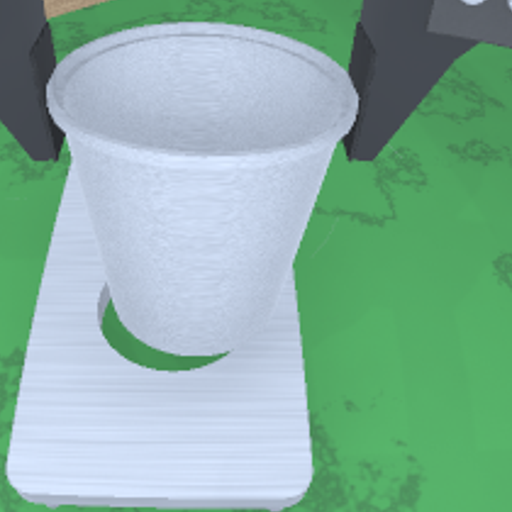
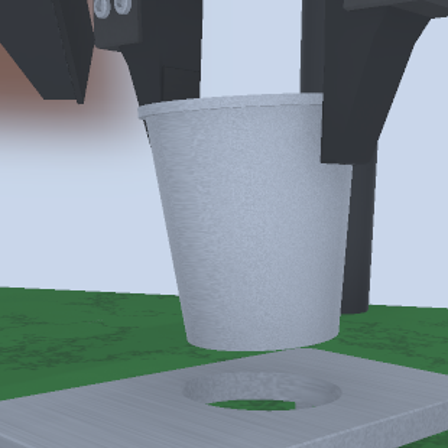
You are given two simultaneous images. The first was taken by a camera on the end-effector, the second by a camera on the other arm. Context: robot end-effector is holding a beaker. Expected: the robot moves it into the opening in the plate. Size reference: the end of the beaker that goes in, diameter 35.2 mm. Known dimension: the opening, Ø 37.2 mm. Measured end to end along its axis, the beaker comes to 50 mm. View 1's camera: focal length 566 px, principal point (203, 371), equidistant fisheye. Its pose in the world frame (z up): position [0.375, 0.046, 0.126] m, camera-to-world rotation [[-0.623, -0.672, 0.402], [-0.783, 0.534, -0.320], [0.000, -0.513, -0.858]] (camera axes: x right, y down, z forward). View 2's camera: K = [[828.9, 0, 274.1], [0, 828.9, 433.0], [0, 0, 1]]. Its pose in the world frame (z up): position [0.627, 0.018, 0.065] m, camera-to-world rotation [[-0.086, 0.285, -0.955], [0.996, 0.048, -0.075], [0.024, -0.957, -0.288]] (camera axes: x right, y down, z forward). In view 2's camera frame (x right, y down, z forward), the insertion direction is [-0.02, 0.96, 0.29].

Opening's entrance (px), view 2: (261, 389)
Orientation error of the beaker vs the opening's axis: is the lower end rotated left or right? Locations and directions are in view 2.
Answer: Right
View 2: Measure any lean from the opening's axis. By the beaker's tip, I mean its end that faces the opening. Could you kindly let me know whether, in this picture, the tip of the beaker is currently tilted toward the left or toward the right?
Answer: The tip is tilted toward the right.
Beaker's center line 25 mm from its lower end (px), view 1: (198, 197)
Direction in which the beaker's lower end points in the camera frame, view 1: [-0.04, 0.57, 0.82]
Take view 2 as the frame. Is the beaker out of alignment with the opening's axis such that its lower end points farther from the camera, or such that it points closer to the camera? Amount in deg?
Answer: 1.3° farther
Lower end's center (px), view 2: (263, 334)
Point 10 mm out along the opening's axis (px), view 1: (173, 276)
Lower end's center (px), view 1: (194, 290)
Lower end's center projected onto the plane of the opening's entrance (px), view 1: (195, 321)
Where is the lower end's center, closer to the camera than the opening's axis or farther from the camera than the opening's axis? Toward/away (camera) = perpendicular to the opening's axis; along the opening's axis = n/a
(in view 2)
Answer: Farther
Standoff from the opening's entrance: 11 mm
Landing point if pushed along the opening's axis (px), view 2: (262, 382)
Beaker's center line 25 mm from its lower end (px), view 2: (257, 224)
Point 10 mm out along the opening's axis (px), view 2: (262, 346)
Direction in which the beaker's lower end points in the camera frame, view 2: [0.05, 0.95, 0.31]
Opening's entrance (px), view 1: (175, 303)
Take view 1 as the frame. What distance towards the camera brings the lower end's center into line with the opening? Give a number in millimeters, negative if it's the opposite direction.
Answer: -5
